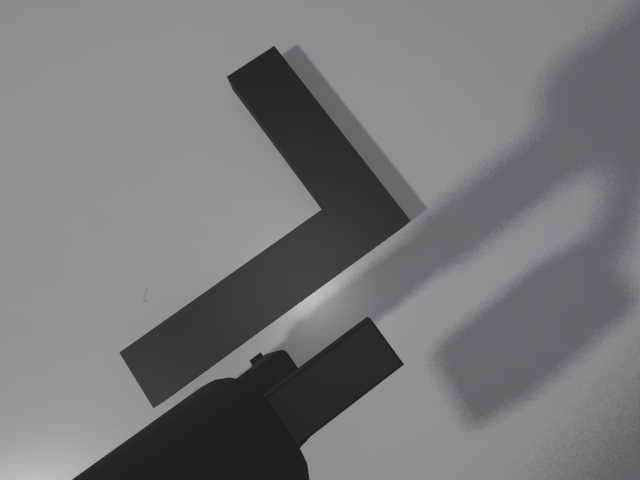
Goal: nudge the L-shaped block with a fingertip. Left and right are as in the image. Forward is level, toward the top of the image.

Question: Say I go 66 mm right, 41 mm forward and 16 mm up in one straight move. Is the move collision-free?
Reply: Yes
